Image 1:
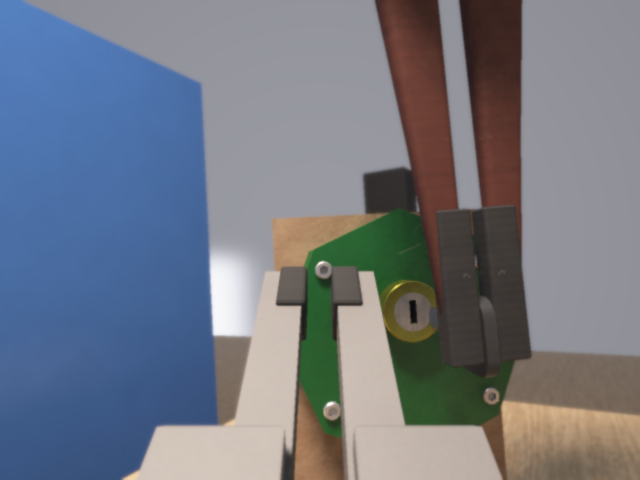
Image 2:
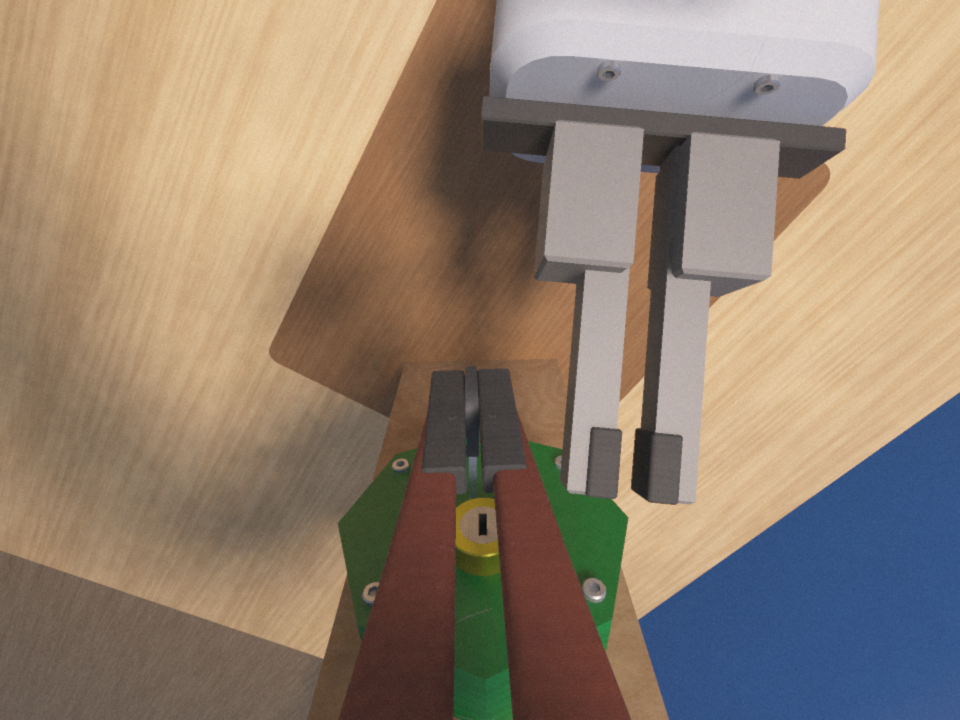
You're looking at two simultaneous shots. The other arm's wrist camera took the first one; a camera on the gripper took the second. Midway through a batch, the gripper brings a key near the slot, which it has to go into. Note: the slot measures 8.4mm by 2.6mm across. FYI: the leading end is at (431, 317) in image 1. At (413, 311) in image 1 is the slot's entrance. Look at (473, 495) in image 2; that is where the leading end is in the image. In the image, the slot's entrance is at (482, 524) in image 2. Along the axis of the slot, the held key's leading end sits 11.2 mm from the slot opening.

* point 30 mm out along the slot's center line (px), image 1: (447, 324)
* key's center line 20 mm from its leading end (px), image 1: (456, 327)
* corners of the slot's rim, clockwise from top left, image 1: (408, 300), (415, 299), (417, 323), (410, 323)
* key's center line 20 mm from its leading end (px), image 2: (472, 441)
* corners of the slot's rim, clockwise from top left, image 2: (478, 513), (486, 513), (487, 535), (478, 535)
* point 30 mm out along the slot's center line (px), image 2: (480, 446)
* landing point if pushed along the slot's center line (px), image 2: (474, 522)
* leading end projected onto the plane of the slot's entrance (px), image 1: (420, 313)

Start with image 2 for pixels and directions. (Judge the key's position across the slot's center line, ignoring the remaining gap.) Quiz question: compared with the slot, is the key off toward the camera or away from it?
Away from it

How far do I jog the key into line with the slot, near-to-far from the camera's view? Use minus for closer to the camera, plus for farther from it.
-1.0 mm

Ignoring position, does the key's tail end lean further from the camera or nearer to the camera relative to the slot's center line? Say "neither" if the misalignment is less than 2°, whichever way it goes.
neither

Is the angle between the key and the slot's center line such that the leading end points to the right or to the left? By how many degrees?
1° left
